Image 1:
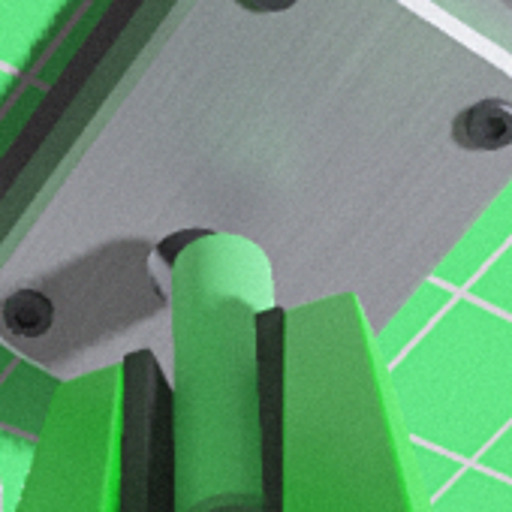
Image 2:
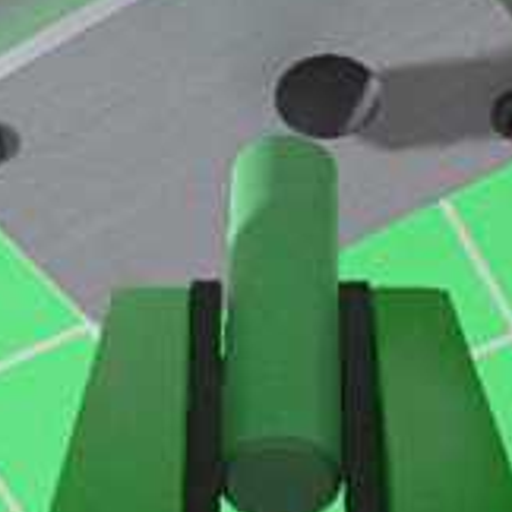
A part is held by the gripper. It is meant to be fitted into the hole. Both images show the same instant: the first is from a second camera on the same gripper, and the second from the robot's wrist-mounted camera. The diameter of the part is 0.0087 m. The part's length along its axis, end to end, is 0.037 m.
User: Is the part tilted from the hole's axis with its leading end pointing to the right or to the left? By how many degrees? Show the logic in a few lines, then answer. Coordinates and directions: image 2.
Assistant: Leading end at (285, 172)
30 mm back along its center line: (280, 421)
If it were straight, that would be at (291, 437)
The difference has a component of 10.1 px to the left
At about 13.99 px/mm, that's 10.1 / 13.99 = 0.7 mm
Its back end leans asin(0.7 / 30) = 1° that way, so its leading end points to the right
So: 1 deg right
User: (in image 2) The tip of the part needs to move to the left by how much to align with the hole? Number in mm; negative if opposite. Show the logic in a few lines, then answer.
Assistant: Leading end at (285, 172), hole at (327, 97)
Gap along the axis ≈ 6.6 mm
Pushed straight in, it lands at (284, 122)
Its miss has a component of 44.3 px to the left
Scale that way ≈ 12.01 px/mm
Offset = 44.3 / 12.01 = 3.7 mm
So: -3.7
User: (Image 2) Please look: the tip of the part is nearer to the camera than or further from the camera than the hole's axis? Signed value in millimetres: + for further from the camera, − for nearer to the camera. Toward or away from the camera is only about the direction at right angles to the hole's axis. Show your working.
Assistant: Image 2: leading end at (285, 172), hole at (327, 97)
Image 1: leading end at (221, 272), hole at (196, 270)
Let g be the gap along the axis, d the offset away from image 2's camera, and s the offset to the right in image 2
s ≈ -3.7 mm
In image 2 it looks 5.9 mm out along the axis: 0.61 g + 0.79 d + 0.01 s = 5.9
In image 1 it looks 0.0 mm out along the axis: 0.51 g - 0.77 d + 0.39 s = 0.0
Solving: g = 6.5 mm, d = 2.5 mm
So: 2.5
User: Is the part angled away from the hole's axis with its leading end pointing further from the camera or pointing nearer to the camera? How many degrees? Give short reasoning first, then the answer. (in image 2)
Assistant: If it were straight, the part would be seen about 39° from end-on
It's seen about 36° from end-on
Its back end leans 39 - 36 = 3° nearer to the camera, so its leading end points further from the camera
So: 3 deg further
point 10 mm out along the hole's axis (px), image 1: (193, 329)
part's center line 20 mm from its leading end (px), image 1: (227, 408)
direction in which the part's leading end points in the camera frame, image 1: [-0.01, -0.56, 0.83]
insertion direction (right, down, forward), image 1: [0.03, -0.53, 0.85]
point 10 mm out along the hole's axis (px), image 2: (331, 173)
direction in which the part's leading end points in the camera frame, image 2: [0.03, -0.63, 0.78]
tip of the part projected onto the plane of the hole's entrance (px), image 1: (222, 234)
